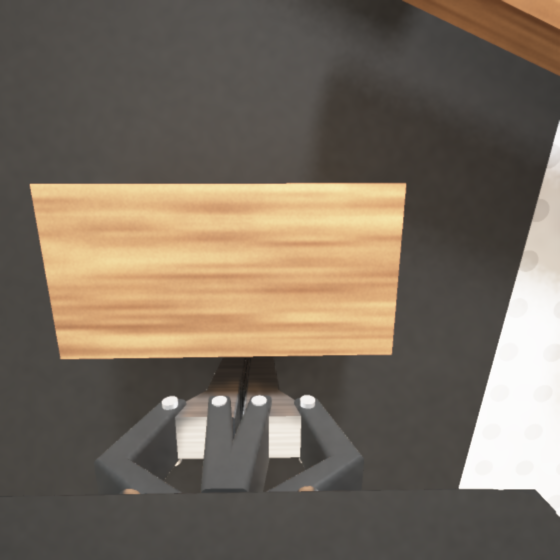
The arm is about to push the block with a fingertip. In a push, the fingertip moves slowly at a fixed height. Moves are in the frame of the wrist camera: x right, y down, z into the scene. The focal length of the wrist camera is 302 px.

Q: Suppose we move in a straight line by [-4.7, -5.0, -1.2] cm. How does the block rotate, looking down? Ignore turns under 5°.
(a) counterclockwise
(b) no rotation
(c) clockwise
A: c
